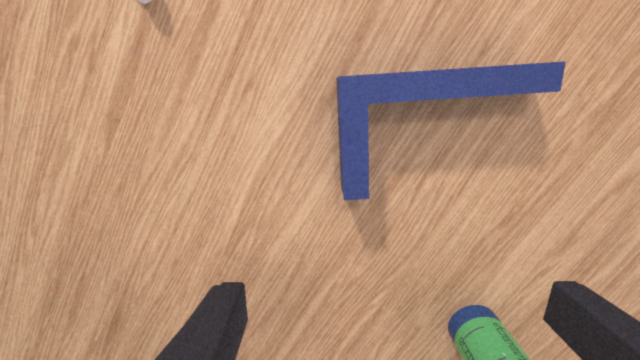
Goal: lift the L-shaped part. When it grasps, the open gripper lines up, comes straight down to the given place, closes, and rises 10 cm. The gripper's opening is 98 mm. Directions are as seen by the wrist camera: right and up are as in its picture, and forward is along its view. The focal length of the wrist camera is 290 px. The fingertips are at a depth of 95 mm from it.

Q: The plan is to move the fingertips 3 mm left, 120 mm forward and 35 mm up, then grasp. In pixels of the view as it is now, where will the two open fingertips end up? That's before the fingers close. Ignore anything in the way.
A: (283, 186) and (415, 185)

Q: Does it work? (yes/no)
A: yes

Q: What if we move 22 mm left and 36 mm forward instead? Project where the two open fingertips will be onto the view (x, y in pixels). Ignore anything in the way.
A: (217, 267) and (434, 267)

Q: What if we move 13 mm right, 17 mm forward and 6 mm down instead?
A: (290, 297) and (544, 296)
